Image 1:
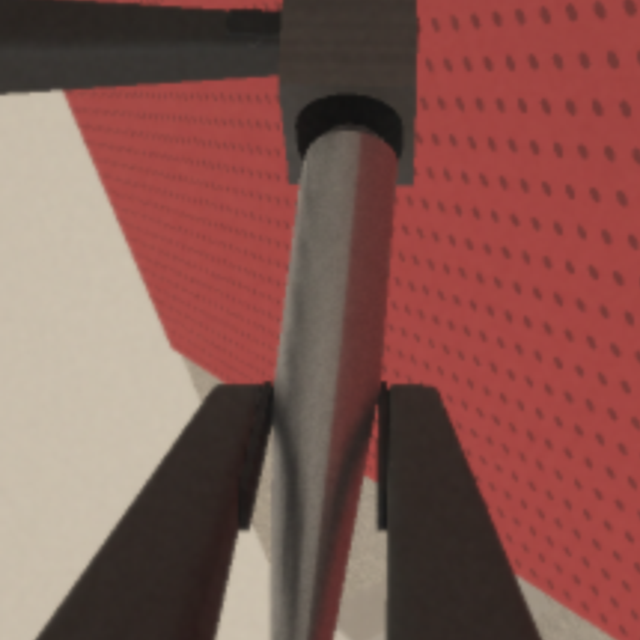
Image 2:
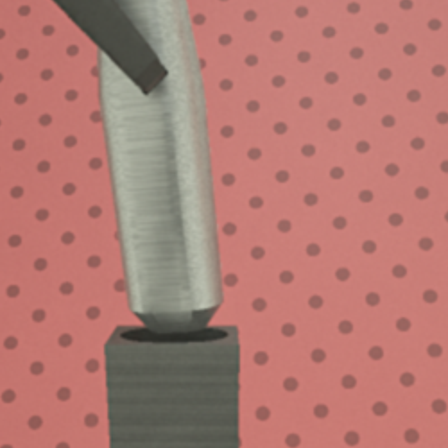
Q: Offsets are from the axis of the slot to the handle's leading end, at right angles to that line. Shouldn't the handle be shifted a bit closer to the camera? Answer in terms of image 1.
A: Yes
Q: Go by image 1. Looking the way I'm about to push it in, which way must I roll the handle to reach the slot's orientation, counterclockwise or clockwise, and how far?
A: Counterclockwise, 12°.
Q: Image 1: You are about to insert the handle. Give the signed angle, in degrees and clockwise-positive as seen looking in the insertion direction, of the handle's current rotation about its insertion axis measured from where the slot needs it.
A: +12°
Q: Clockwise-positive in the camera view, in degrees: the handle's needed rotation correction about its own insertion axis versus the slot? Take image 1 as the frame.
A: -12°
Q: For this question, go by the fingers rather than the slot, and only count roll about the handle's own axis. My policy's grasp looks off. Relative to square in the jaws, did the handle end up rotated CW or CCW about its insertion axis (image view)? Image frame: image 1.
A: CW
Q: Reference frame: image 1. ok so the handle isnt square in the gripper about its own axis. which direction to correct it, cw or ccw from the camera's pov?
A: ccw
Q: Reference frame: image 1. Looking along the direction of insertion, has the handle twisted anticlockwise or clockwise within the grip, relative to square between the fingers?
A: clockwise
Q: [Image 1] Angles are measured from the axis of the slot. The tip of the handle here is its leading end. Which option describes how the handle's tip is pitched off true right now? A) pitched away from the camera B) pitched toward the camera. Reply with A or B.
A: A
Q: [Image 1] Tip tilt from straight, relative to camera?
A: 5° away from the camera.
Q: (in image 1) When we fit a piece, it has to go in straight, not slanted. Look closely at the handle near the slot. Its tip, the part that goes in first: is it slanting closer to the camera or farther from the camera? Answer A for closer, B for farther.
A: B
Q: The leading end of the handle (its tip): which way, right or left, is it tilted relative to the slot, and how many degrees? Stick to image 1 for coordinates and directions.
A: Right, 3°
